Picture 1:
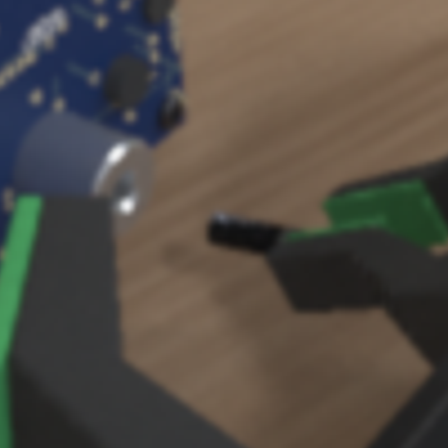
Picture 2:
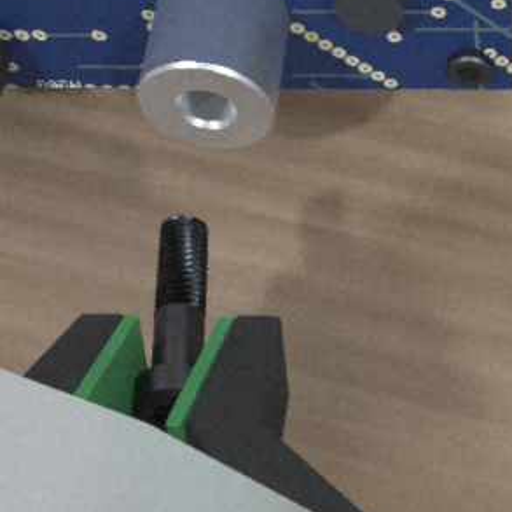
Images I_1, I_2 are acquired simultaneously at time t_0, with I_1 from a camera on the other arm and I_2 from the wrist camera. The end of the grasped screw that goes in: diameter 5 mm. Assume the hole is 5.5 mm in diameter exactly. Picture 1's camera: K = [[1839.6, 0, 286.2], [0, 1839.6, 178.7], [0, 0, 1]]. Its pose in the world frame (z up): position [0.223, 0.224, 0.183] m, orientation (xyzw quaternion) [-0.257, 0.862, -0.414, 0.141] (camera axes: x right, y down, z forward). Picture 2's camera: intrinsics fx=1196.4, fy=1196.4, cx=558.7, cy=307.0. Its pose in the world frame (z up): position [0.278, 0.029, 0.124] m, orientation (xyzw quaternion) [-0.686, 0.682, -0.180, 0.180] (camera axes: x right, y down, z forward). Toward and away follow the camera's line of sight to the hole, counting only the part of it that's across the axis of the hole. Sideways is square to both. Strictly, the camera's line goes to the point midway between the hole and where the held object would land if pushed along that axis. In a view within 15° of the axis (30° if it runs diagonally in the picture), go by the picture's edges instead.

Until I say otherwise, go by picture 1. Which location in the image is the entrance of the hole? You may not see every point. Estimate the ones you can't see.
[125, 191]
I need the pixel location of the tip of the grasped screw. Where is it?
[213, 228]
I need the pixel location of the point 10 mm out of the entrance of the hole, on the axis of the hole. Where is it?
[181, 214]
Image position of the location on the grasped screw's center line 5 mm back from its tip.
[245, 235]
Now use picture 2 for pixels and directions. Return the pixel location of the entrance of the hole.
[206, 109]
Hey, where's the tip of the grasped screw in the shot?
[184, 228]
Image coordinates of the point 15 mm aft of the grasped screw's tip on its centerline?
[178, 347]
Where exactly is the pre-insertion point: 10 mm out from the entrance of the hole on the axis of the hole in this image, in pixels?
[191, 184]
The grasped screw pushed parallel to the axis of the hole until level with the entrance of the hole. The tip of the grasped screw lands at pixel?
[206, 111]
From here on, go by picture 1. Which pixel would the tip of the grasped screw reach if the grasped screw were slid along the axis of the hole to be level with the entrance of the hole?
[125, 192]
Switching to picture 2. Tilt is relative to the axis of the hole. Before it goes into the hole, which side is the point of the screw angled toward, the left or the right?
It's angled toward the left.
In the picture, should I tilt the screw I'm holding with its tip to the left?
No
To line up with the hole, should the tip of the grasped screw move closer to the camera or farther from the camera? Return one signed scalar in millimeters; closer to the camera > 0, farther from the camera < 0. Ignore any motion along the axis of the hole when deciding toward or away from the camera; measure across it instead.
0.2
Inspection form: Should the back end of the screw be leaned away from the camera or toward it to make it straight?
The back end should be leaned 8° away from the camera.
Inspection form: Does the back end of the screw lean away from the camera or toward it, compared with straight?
The back end leans 8° toward the camera.
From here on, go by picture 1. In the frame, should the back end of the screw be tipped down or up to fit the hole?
down
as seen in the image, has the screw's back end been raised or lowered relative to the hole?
it's been raised.
